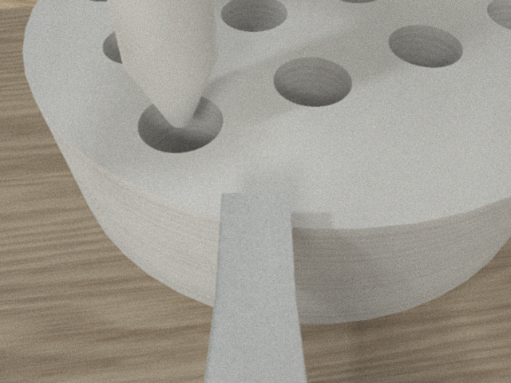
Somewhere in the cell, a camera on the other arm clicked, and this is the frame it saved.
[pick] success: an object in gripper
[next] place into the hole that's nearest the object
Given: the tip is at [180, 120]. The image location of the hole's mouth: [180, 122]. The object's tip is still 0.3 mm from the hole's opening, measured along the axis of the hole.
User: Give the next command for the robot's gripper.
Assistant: It's lined up and straight, so guide it straight in.
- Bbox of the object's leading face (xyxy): [169, 114, 190, 127]
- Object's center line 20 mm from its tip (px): [172, 70]
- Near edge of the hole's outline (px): [186, 152]
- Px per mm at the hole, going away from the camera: 2.0
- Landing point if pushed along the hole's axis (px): [180, 121]
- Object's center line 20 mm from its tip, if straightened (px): [170, 72]
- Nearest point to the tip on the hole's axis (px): [180, 121]
